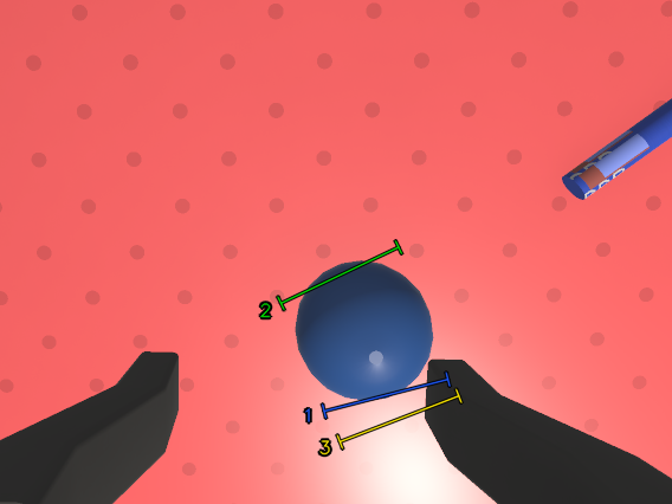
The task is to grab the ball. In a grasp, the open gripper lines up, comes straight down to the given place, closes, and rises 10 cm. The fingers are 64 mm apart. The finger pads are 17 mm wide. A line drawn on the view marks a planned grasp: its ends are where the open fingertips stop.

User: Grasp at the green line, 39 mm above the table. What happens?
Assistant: It slips out as the fingers close.
